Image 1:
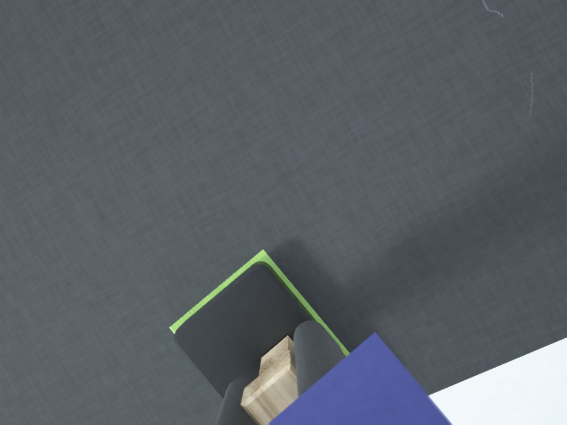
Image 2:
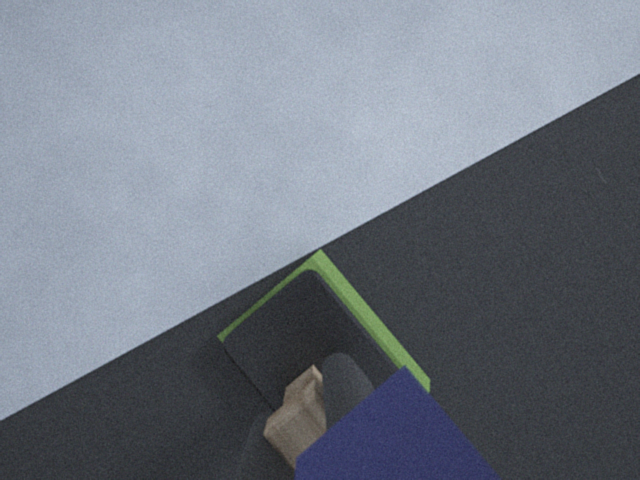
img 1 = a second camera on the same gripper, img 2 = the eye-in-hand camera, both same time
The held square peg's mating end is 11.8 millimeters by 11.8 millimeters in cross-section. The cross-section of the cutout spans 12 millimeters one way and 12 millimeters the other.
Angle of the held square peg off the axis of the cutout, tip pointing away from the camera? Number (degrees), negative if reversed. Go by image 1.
0

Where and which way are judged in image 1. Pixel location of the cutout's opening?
[285, 358]

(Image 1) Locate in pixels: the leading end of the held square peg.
[285, 359]

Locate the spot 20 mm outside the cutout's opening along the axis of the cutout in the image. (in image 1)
[285, 378]

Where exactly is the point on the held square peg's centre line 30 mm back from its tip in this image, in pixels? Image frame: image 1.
[286, 394]

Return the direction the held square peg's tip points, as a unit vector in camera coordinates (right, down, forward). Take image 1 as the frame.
[-0.01, 0.04, 1.00]

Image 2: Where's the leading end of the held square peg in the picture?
[310, 389]

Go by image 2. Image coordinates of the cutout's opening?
[310, 388]

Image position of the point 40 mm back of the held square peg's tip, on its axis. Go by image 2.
[310, 440]

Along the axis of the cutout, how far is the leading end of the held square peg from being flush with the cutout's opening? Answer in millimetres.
1.8 mm

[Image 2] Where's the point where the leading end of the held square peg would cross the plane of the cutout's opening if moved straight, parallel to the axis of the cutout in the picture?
[310, 388]

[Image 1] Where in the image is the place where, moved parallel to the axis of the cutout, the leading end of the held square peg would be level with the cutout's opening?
[285, 358]

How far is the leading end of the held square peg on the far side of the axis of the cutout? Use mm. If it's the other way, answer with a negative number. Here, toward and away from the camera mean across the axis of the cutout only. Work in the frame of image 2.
0.0
